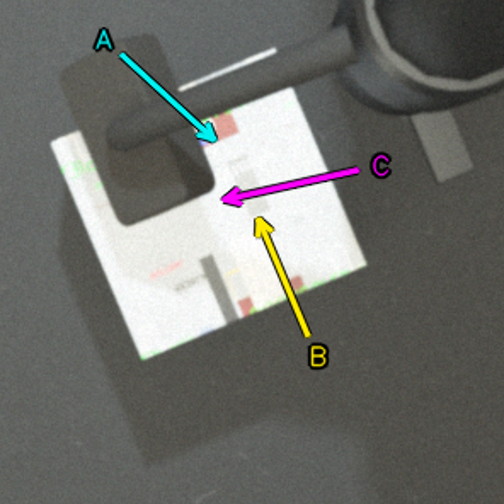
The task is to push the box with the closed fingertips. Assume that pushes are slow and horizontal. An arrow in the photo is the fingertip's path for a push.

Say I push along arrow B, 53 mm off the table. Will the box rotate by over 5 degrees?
Yes
